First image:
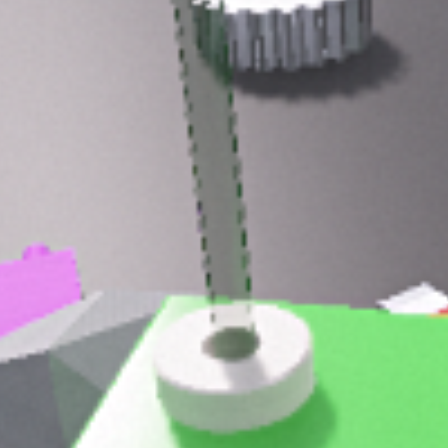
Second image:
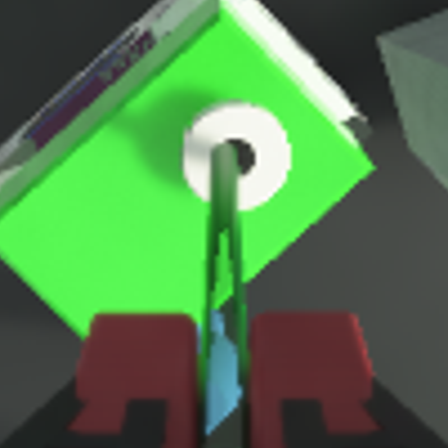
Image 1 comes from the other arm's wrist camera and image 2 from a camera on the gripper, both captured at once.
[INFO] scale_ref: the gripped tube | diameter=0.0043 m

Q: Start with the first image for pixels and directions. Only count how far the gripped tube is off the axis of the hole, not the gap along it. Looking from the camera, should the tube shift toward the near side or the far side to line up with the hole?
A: Far side
